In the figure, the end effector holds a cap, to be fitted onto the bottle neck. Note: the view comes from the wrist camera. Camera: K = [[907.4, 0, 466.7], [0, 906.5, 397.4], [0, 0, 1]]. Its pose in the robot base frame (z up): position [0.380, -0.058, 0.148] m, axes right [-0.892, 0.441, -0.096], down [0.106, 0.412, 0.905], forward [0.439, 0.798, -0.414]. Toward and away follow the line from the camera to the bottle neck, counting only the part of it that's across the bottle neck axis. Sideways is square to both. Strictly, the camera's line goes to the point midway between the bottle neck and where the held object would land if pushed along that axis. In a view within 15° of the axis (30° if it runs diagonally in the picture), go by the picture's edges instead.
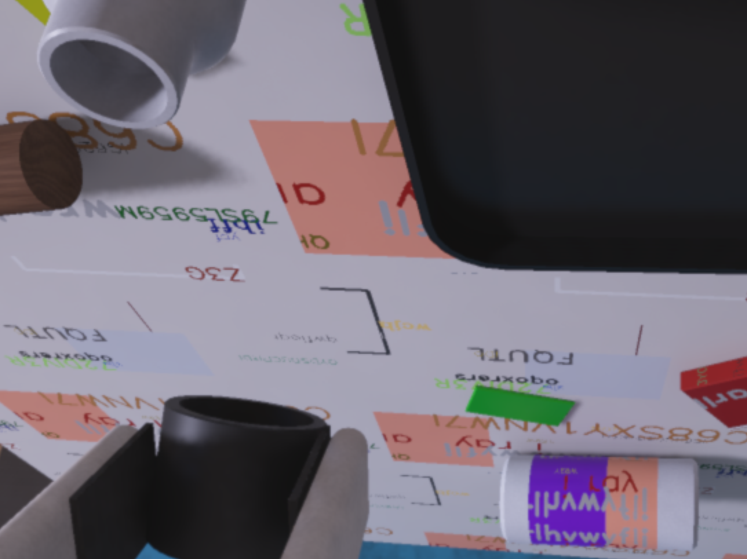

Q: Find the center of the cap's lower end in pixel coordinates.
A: [247, 411]

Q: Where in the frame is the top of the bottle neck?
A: [109, 83]

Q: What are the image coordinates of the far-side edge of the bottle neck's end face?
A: [105, 124]

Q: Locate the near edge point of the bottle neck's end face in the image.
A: [114, 36]

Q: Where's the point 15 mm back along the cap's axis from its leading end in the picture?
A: [233, 504]

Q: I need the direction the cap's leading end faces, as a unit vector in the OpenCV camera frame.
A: [0.18, -0.98, -0.12]

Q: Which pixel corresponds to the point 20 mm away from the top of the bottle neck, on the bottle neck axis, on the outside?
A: [70, 197]

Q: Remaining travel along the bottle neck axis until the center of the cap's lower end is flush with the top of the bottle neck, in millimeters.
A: 35.8 mm

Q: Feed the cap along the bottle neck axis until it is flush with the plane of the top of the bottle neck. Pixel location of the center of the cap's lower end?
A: [288, 221]

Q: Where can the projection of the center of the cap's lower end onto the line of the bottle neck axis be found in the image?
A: [35, 299]

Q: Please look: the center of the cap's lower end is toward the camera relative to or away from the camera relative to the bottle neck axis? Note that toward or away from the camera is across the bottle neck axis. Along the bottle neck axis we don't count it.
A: away

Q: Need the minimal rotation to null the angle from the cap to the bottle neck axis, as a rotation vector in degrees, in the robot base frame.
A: [25, -19, 0]

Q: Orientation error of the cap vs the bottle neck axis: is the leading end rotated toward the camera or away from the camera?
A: toward

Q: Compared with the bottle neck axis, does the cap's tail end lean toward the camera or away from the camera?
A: away

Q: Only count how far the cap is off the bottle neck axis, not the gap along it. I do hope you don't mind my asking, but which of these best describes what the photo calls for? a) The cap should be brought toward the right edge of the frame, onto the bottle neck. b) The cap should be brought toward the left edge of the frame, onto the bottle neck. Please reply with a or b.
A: b

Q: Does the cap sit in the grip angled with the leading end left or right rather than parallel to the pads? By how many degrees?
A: 9.3 degrees right
